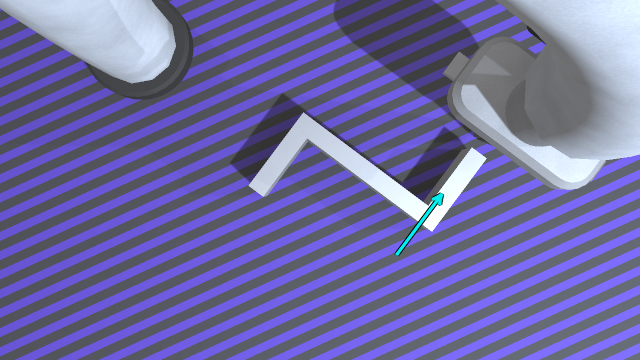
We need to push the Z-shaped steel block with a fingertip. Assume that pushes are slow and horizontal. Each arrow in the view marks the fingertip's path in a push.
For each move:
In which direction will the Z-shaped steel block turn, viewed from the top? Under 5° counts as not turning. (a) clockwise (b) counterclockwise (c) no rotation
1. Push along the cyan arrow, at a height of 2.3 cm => b
